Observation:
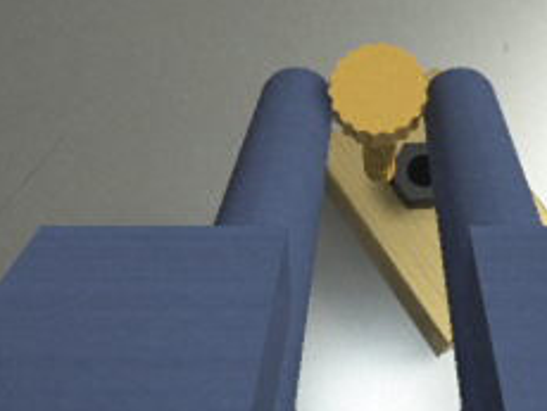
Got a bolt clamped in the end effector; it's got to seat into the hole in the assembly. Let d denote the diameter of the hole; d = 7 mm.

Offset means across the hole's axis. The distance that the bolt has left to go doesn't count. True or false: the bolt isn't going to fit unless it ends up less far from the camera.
False
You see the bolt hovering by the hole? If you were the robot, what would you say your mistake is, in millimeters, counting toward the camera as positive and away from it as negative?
+3.0 mm
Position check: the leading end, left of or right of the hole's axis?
Left
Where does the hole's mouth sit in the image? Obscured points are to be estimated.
(423, 170)
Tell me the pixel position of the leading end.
(379, 168)
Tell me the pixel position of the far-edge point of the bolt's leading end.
(380, 154)
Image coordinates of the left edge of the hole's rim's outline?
(406, 169)
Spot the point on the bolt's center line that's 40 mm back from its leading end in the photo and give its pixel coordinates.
(378, 90)
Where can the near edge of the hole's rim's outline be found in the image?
(422, 187)
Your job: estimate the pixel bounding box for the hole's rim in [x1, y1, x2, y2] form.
[406, 154, 440, 187]
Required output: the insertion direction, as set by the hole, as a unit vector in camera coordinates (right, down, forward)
[0.00, 0.35, 0.94]
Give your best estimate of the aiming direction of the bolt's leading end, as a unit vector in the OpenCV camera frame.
[0.01, 0.34, 0.94]
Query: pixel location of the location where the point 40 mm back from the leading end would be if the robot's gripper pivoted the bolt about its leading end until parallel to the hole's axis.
(379, 87)
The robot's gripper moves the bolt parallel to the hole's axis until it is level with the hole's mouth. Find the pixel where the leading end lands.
(379, 181)
